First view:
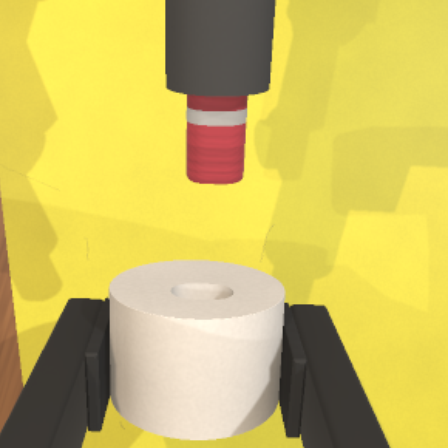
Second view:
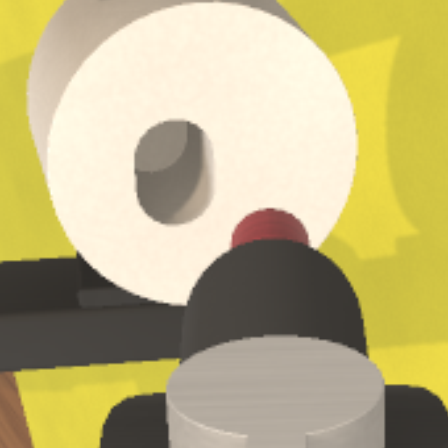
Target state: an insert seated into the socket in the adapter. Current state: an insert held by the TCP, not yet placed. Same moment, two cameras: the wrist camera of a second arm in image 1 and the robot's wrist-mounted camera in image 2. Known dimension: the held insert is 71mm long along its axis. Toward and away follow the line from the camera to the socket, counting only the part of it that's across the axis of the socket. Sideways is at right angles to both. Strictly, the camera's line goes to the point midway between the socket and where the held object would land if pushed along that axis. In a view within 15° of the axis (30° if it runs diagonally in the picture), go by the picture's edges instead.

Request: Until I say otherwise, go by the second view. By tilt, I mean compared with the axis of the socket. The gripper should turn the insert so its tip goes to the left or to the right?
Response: So the tip goes to the left.

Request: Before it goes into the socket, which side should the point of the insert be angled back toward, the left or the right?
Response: It should be angled back toward the left.

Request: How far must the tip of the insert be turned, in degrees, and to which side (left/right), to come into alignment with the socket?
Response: 11 degrees, left

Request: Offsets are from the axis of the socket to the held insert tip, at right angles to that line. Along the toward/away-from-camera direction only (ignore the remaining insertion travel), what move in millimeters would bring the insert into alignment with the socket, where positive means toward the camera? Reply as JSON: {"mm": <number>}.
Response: {"mm": 4}

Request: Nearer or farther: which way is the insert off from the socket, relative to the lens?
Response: Farther

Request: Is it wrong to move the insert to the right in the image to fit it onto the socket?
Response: Yes
